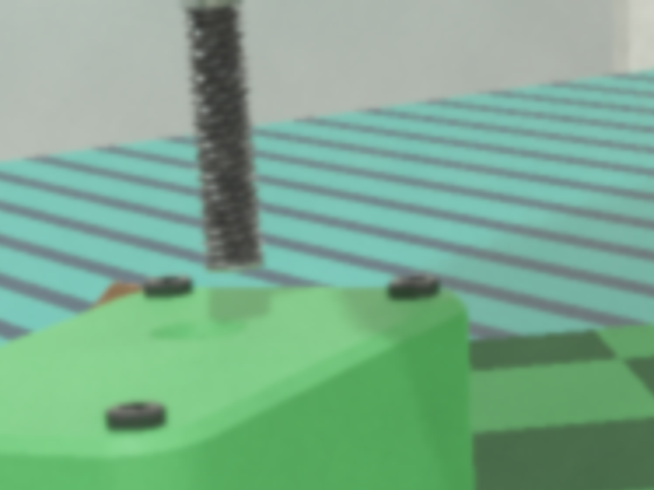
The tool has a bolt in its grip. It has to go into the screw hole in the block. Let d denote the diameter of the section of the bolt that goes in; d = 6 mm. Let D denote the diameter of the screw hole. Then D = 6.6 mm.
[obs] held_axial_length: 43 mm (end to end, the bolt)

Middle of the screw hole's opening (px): (198, 330)
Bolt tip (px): (235, 267)
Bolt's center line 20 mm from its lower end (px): (215, 40)
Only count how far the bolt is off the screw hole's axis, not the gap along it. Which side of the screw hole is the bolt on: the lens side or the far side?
the far side
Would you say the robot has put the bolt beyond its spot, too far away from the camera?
Yes
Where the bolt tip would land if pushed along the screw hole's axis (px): (238, 321)
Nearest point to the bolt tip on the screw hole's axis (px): (195, 276)
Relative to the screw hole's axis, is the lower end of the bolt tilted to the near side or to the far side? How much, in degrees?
Near side, 1°
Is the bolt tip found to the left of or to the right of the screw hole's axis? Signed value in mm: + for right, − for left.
3.7
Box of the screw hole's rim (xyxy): [163, 323, 234, 337]
